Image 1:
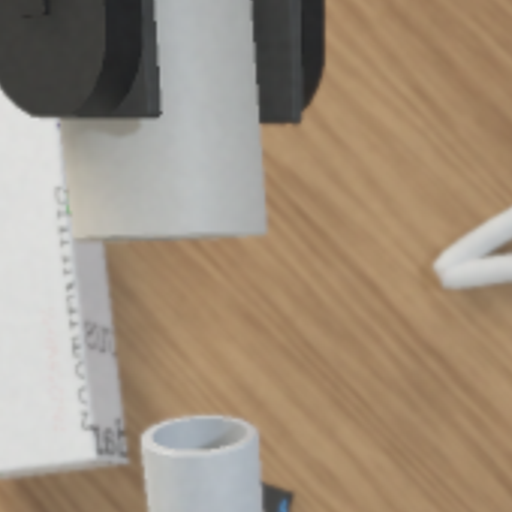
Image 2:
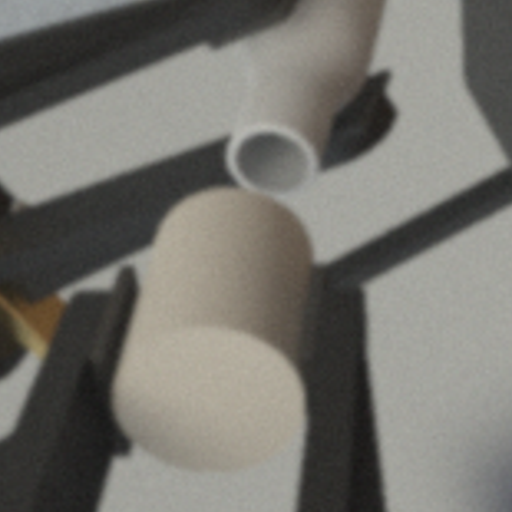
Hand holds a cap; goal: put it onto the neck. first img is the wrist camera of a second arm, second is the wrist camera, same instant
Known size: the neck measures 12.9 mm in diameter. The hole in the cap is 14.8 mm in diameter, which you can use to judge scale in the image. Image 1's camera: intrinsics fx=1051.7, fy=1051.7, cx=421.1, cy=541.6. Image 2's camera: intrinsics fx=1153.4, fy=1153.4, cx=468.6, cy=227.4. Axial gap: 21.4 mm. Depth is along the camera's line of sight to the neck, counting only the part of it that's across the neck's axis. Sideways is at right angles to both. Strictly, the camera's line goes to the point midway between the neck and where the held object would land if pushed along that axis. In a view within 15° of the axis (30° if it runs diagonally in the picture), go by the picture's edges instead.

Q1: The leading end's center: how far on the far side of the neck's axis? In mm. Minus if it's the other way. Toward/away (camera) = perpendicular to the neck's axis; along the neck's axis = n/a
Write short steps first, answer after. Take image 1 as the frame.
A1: Image 1: leading end at (172, 238), neck at (199, 433)
Image 2: leading end at (235, 254), neck at (272, 163)
Let g be the gap along the axis, d the offset away from image 1's camera, and s the offset to the right in image 1
s ≈ -1.1 mm
In image 1 it looks 20.2 mm out along the axis: 0.94 g + 0.34 d = 20.2
In image 2 it looks 12.4 mm out along the axis: 0.61 g - 0.7 d + 0.37 s = 12.4
Solving: g = 21.4 mm, d = 0.3 mm
Answer: 0.3
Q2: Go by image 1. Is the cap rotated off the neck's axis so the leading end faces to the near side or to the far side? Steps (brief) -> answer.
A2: If it were straight, the cap would be seen about 80° from end-on
It's seen about 91° from end-on
Its back end leans 91 - 80 = 11° to the far side, so its leading end points to the near side
Answer: near side
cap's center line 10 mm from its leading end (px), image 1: (162, 135)
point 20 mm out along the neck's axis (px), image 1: (184, 252)
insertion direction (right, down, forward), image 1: [-0.01, 0.90, 0.44]
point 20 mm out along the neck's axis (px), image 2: (242, 254)
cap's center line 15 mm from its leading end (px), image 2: (223, 324)
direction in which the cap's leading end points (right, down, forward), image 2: [-0.08, -0.52, 0.85]
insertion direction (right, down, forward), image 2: [0.06, -0.62, 0.78]
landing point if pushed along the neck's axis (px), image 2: (268, 157)
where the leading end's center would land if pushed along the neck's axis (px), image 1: (189, 433)
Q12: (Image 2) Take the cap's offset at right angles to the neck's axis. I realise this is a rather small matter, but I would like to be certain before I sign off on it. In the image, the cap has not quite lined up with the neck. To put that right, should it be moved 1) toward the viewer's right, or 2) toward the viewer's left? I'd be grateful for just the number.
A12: 1
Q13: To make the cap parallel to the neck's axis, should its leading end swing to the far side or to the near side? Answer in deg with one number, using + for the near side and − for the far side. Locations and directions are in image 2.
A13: 10
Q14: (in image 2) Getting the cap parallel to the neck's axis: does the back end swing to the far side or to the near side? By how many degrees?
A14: 10° to the far side
